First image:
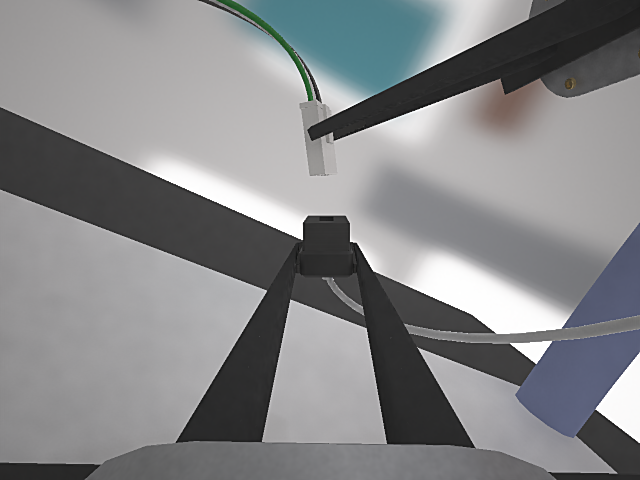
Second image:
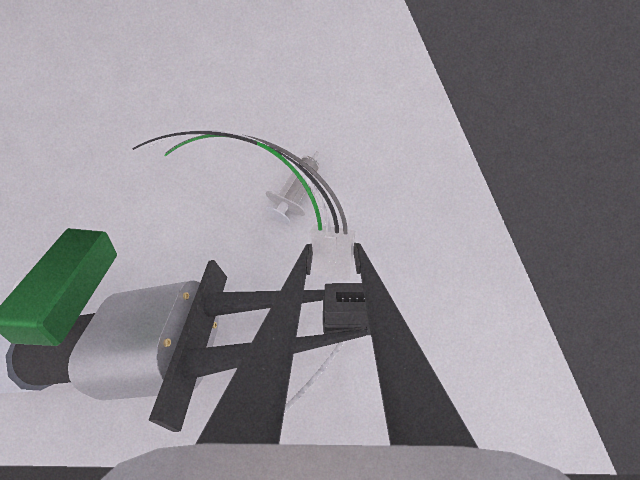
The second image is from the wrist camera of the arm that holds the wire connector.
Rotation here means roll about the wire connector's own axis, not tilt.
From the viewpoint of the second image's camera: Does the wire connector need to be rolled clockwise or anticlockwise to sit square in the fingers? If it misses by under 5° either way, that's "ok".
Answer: Anticlockwise
